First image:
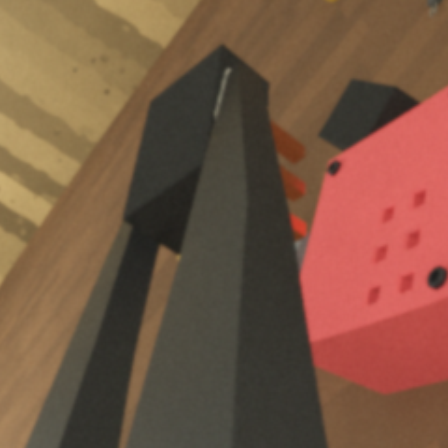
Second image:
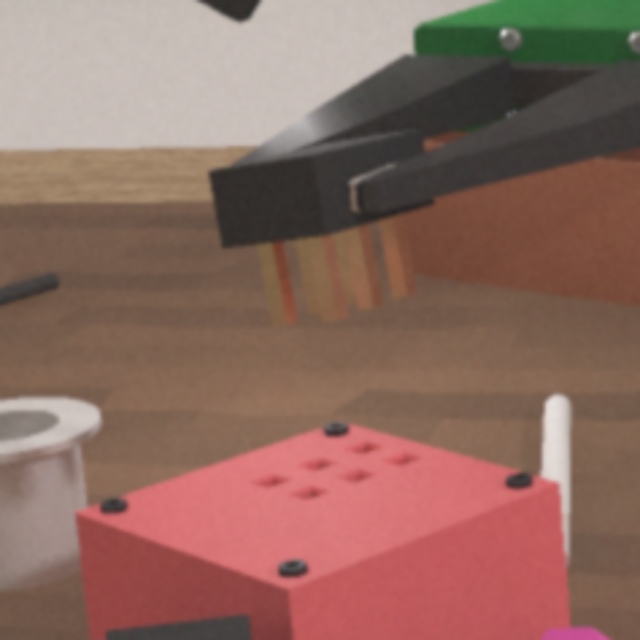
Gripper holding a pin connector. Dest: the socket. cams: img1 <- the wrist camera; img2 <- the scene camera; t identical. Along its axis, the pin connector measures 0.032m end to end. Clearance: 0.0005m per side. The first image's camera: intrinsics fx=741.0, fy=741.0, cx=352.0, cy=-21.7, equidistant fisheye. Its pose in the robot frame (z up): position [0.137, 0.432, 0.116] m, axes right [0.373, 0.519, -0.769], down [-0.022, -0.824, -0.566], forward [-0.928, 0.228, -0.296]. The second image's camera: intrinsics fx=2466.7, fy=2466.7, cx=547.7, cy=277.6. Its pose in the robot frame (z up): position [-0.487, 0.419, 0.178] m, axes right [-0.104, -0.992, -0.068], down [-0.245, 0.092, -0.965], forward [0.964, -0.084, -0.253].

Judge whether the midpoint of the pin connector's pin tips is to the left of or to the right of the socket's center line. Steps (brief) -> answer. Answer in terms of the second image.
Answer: Leading end at [346, 310], socket at [336, 469]
Gap along the axis ≈ 32.1 mm
Pushed straight in, it lands at [360, 465]
Its miss has a component of 24.2 px to the right
Scale that way ≈ 5.06 px/mm
Offset = 24.2 / 5.06 = 4.8 mm
Answer: right

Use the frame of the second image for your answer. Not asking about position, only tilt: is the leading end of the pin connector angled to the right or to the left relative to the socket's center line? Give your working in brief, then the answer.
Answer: Leading end at [346, 310]
30 mm back along its center line: [318, 159]
If it were straight, that would be at [332, 160]
The difference has a component of 14.1 px to the left
At about 5.19 px/mm, that's 14.1 / 5.19 = 2.7 mm
Its back end leans asin(2.7 / 30) = 5° that way, so its leading end points to the right
Answer: right

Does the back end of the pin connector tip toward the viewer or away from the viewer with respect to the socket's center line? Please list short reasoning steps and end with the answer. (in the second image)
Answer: If it were straight, the pin connector would be seen about 75° from end-on
It's seen about 84° from end-on
Its back end leans 84 - 75 = 9° away from the viewer, so its leading end points toward the viewer
Answer: away

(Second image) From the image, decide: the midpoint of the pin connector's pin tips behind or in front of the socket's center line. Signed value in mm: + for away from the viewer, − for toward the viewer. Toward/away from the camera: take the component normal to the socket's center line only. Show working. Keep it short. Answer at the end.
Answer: The second image: leading end at [346, 310], socket at [336, 469]
The first image: leading end at [280, 204], socket at [395, 245]
Let g be the gap along the axis, d the offset away from the second image's camera, and s the offset to the right in the second image
s ≈ 4.8 mm
In the second image it looks 30.8 mm out along the axis: 0.95 g + 0.32 d = 30.8
In the first image it looks 27.0 mm out along the axis: 0.85 g - 0.52 d + 0.03 s = 27.0
Solving: g = 32.1 mm, d = 0.9 mm
Answer: 0.9

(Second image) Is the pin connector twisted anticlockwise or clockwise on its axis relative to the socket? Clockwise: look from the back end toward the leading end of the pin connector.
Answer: anticlockwise
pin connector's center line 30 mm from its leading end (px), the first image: [180, 132]
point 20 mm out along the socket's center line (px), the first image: [331, 209]
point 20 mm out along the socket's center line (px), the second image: [327, 373]
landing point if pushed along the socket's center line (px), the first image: [387, 263]
